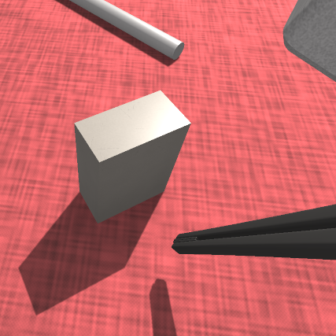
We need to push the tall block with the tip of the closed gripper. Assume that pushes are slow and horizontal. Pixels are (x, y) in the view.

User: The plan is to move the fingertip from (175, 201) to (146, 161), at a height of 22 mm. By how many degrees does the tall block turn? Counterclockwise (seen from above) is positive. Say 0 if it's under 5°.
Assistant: 28
